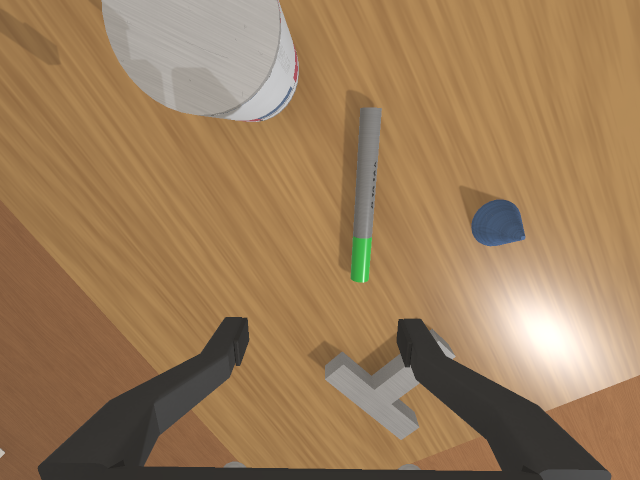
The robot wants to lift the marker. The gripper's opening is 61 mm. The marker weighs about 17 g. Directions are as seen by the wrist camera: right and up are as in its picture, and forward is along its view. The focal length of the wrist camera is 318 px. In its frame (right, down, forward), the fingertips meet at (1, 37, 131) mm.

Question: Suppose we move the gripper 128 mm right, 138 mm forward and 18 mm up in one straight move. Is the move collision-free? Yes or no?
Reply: Yes
